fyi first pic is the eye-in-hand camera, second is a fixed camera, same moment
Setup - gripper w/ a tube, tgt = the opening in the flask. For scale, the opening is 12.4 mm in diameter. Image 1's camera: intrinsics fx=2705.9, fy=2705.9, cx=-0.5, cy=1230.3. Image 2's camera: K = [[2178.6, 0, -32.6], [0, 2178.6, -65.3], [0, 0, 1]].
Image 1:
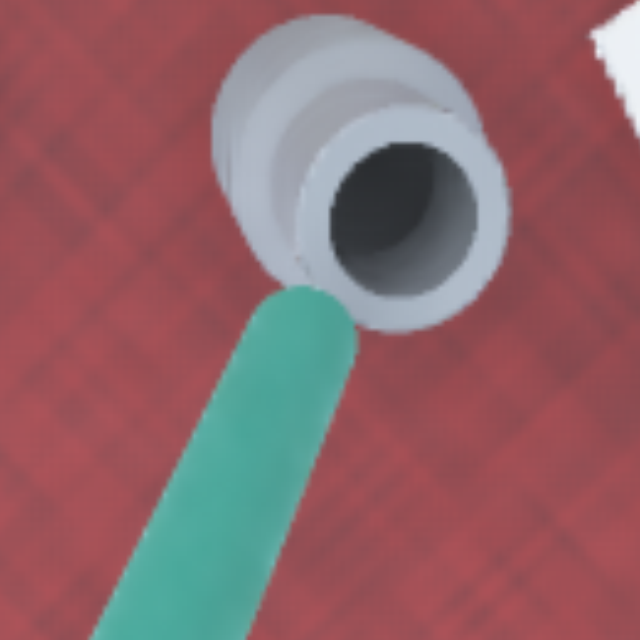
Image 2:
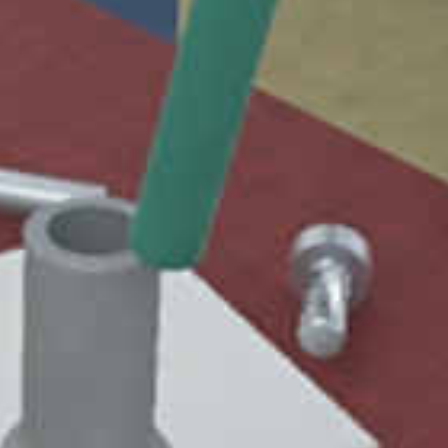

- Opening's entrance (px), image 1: (403, 221)
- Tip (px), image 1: (301, 342)
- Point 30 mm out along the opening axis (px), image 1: (448, 268)
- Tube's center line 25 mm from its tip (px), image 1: (255, 447)
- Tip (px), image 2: (166, 244)
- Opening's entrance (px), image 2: (94, 230)
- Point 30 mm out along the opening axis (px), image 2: (100, 20)
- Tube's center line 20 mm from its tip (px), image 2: (199, 124)
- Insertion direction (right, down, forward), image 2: [-0.01, 0.91, 0.40]
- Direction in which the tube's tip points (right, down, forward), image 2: [-0.15, 0.79, 0.60]
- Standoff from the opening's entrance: 3.8 mm
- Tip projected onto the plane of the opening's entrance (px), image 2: (164, 270)
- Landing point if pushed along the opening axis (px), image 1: (297, 335)

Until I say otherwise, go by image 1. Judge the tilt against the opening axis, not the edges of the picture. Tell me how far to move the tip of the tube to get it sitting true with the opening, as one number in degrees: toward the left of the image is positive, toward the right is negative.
12°

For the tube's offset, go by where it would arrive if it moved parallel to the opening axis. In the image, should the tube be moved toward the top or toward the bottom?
Top

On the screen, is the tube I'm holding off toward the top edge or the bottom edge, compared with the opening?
bottom

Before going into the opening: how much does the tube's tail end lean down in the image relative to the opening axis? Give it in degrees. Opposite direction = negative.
+9

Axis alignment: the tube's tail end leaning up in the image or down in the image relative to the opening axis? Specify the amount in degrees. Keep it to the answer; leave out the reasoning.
Down, 9°
